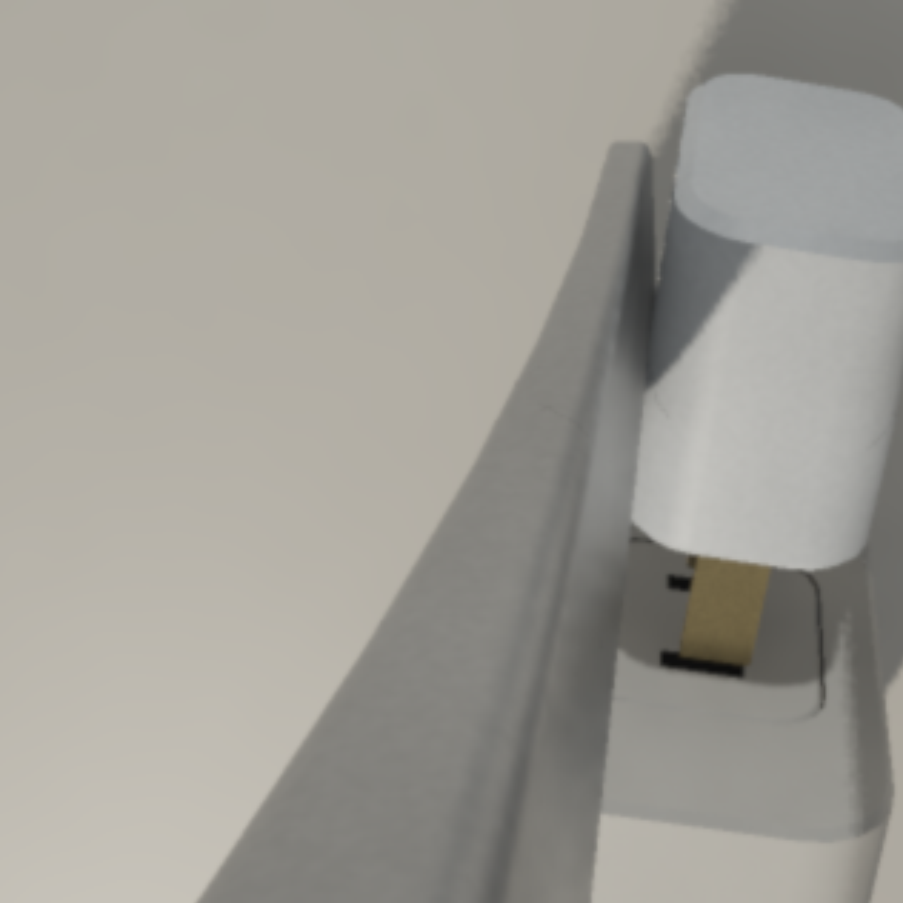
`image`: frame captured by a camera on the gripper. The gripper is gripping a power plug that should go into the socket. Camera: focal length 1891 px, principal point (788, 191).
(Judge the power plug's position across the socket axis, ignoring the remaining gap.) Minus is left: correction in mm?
-1.0 mm

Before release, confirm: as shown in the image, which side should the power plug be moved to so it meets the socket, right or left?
Left

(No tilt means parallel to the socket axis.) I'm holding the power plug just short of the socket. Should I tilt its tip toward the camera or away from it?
Toward the camera.

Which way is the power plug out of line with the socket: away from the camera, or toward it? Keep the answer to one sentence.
It is out of line away from the camera.

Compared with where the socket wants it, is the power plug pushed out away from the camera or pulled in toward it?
Pushed out
